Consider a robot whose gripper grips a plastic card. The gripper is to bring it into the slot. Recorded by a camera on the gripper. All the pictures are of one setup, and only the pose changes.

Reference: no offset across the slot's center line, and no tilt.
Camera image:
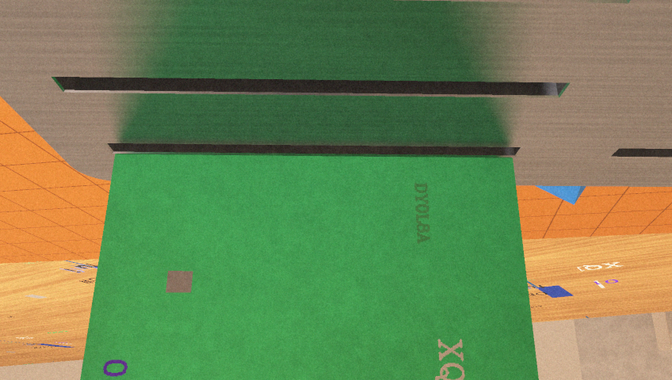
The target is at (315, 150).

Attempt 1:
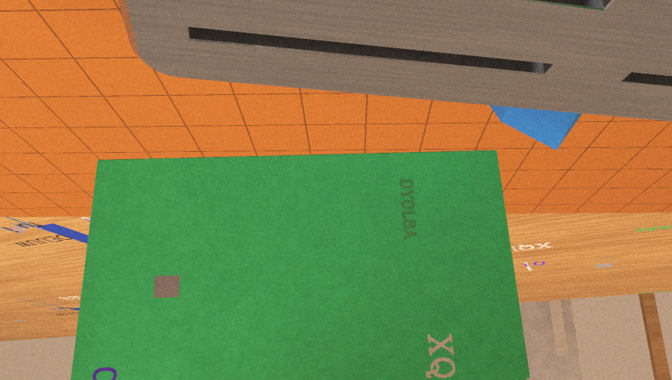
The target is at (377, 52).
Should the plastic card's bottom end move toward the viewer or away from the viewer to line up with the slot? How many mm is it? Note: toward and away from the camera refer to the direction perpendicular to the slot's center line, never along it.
3 mm away
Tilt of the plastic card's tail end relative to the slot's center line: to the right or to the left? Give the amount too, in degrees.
2° right
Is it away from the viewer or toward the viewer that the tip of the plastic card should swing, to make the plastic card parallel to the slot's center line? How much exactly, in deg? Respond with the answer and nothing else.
0°
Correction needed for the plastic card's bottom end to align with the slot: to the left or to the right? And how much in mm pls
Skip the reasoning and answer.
11 mm right
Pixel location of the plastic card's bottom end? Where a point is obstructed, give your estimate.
(299, 155)
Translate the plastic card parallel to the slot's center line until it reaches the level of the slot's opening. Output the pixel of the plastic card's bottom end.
(302, 42)
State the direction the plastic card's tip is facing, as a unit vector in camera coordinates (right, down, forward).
[-0.03, -0.93, 0.36]

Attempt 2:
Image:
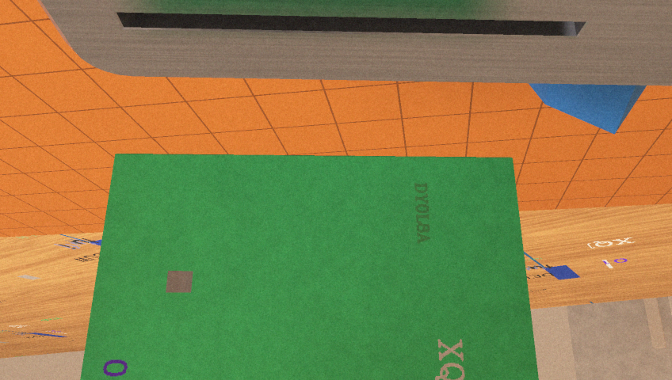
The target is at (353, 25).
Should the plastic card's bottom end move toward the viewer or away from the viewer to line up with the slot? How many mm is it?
14 mm toward
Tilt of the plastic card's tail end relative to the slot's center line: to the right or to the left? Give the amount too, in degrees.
0°
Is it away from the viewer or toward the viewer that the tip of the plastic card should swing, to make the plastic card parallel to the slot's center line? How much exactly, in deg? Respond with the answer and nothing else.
0°
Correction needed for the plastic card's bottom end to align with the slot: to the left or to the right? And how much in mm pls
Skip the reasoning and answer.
5 mm right
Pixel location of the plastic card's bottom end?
(314, 156)
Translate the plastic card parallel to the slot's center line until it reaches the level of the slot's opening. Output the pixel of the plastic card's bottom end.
(316, 87)
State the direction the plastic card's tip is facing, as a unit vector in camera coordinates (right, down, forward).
[0.00, -0.93, 0.36]

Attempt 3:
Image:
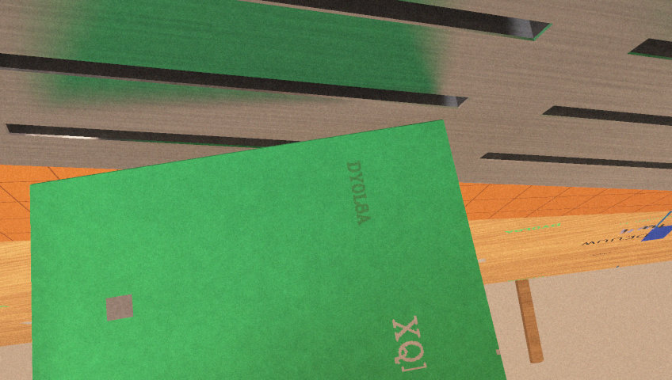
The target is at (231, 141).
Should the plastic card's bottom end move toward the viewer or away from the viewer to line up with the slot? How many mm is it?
5 mm away
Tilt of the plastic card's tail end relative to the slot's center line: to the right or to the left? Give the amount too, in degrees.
5° right
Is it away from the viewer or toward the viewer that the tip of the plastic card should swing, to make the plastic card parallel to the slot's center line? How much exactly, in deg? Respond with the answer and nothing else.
1° away
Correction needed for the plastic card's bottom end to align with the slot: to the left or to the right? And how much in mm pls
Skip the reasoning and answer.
1 mm left
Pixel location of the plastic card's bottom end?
(240, 151)
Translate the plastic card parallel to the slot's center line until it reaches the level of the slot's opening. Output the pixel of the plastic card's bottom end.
(239, 124)
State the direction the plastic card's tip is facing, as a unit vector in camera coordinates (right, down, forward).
[-0.17, -0.94, 0.29]
